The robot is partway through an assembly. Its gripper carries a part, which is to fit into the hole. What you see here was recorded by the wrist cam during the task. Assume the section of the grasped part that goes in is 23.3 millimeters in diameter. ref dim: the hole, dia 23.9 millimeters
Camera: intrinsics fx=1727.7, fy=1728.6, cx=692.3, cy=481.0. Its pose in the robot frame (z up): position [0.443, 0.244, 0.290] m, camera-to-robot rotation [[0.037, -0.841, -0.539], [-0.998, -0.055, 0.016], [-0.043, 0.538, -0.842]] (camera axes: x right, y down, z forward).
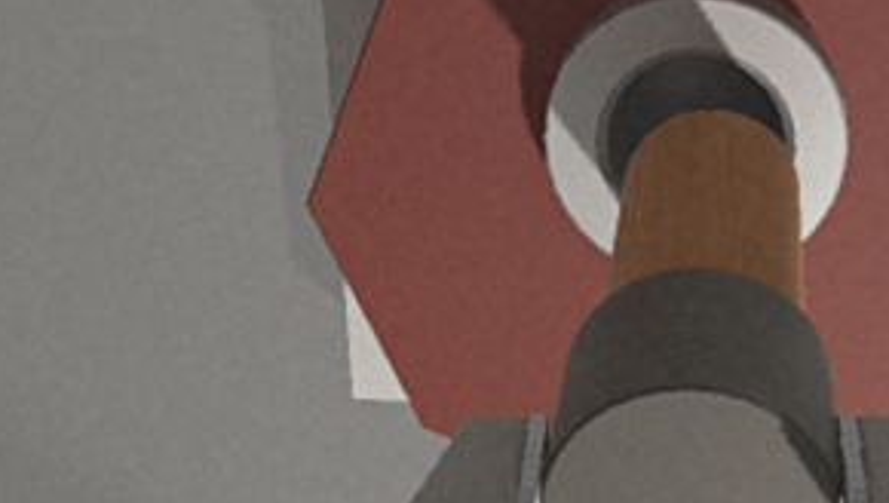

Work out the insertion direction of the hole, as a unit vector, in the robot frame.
[0.00, 0.00, -1.00]
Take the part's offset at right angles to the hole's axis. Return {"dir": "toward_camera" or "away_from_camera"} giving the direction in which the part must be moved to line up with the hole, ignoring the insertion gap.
{"dir": "toward_camera"}
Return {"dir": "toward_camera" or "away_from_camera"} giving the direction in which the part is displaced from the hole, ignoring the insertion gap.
{"dir": "away_from_camera"}
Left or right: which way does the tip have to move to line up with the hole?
Left
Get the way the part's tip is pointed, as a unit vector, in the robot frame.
[0.00, 0.01, -1.00]
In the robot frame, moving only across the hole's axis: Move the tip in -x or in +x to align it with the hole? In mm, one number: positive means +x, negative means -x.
5.1
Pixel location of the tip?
(711, 194)
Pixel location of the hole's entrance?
(695, 146)
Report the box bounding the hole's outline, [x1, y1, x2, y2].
[606, 58, 785, 229]
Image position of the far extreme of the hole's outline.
(687, 229)
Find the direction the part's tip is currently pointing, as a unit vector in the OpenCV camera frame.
[0.04, -0.54, 0.84]
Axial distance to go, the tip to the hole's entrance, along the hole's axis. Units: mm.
3.7 mm
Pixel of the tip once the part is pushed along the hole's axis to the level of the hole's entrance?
(712, 183)
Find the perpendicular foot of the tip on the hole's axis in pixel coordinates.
(694, 157)
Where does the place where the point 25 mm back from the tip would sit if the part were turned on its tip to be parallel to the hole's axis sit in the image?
(704, 277)
